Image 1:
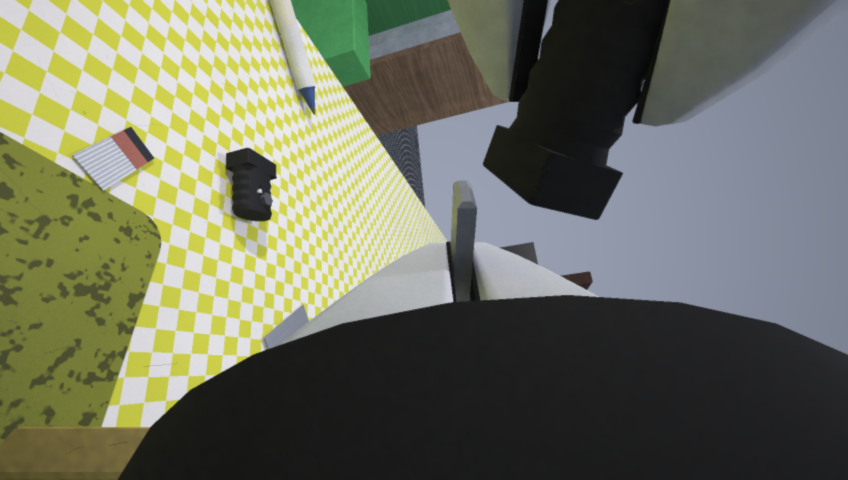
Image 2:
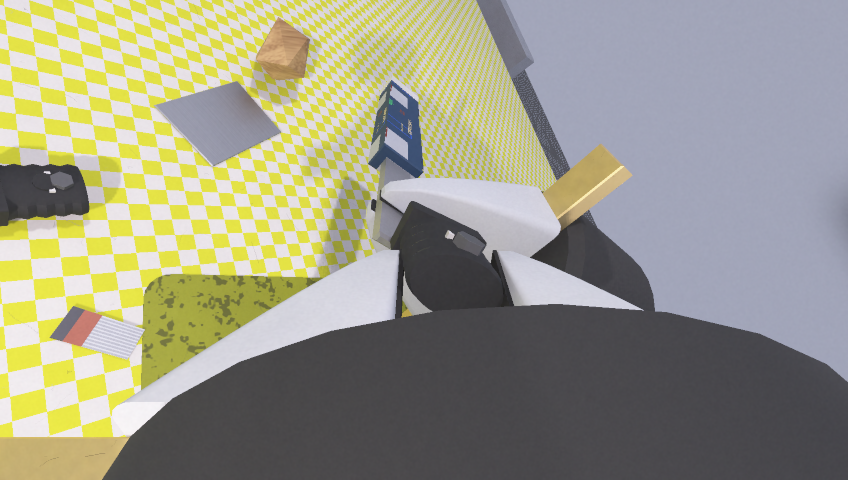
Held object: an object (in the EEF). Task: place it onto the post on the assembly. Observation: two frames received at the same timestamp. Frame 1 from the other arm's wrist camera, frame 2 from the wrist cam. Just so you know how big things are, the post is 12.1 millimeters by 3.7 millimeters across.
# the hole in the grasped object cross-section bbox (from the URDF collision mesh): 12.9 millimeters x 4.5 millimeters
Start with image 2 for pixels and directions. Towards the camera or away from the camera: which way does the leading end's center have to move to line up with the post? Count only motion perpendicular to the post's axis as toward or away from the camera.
Away

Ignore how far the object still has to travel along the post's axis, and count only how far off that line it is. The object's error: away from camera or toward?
Toward the camera.

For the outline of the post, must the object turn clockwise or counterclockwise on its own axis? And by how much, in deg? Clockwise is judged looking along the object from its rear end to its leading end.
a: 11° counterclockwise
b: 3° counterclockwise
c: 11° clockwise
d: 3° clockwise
c

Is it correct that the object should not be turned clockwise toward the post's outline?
No

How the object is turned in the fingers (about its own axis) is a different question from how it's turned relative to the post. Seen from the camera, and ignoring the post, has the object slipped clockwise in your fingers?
Yes

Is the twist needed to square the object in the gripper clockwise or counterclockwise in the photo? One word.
counterclockwise

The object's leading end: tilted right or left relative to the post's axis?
Left

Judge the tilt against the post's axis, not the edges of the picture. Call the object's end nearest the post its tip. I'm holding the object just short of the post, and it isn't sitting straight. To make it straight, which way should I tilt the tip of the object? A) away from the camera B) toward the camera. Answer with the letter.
B

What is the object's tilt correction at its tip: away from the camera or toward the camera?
The tip needs 18° toward the camera.
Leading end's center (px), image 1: [534, 189]
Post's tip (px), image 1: [464, 190]
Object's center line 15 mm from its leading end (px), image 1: [570, 107]
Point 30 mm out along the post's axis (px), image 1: [475, 16]
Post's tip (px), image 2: [392, 246]
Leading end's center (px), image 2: [434, 237]
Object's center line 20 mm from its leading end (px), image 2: [447, 266]
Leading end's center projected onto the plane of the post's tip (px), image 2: [434, 231]
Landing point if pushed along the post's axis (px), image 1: [531, 203]
